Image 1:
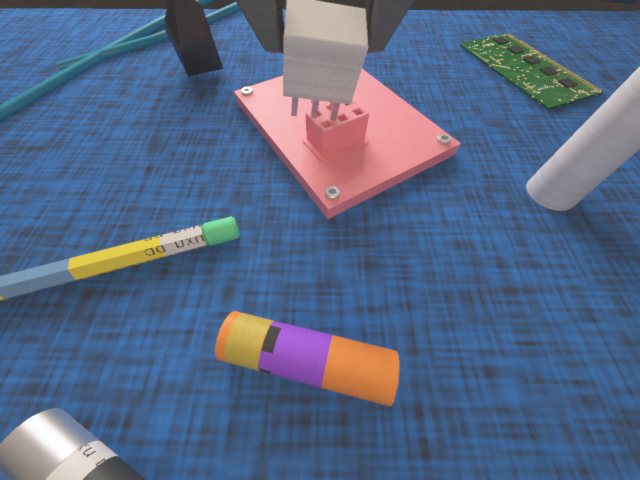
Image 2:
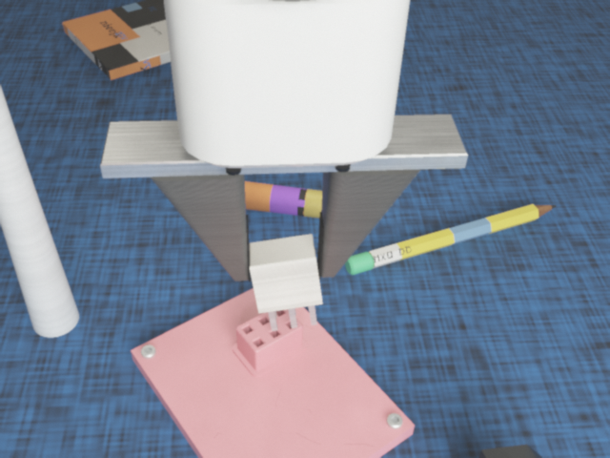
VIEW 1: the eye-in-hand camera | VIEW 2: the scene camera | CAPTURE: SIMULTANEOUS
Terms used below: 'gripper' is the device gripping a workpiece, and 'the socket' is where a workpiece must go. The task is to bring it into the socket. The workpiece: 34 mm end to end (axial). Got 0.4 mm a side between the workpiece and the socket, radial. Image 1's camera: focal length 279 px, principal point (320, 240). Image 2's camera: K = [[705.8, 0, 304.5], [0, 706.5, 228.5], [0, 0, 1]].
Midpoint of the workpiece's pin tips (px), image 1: (313, 108)
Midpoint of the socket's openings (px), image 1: (337, 112)
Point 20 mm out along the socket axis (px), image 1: (340, 62)
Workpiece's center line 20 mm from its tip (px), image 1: (320, 64)
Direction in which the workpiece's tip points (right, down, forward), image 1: [-0.14, 0.33, 0.93]
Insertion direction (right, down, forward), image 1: [0.00, 0.52, 0.85]
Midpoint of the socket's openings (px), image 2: (269, 326)
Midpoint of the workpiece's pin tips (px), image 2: (293, 319)
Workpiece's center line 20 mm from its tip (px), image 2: (286, 280)
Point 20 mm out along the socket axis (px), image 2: (269, 293)
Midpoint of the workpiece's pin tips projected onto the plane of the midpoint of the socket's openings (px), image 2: (293, 323)
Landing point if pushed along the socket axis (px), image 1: (314, 113)

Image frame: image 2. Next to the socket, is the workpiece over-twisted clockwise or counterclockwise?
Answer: clockwise

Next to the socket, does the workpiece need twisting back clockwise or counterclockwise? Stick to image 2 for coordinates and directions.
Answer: counterclockwise

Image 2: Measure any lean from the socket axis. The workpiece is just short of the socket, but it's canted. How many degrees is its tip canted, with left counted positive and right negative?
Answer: -9°

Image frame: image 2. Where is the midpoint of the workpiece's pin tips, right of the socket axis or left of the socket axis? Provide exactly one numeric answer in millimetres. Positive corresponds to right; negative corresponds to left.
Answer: 10

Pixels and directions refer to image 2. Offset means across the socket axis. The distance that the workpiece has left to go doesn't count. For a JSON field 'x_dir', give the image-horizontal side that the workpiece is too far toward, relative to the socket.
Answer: right

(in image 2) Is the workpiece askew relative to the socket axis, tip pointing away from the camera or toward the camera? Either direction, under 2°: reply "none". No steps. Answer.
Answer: Toward

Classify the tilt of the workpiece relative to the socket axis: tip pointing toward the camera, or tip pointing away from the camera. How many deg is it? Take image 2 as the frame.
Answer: 12° toward

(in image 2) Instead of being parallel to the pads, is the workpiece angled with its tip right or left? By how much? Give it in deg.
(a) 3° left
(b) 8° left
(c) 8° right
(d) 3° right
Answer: c

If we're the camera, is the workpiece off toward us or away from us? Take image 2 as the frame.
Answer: away from us

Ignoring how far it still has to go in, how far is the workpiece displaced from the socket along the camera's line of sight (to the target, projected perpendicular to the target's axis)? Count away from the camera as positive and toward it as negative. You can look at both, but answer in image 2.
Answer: +1 mm
